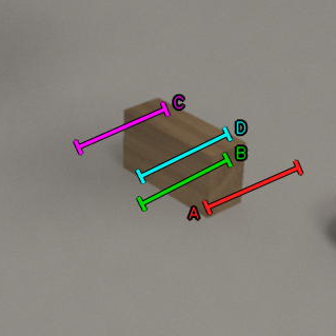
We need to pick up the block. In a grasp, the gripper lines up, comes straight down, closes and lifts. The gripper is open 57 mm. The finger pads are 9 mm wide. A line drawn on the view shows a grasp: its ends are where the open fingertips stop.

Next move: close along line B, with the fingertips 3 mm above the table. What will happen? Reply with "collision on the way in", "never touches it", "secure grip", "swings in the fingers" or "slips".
secure grip
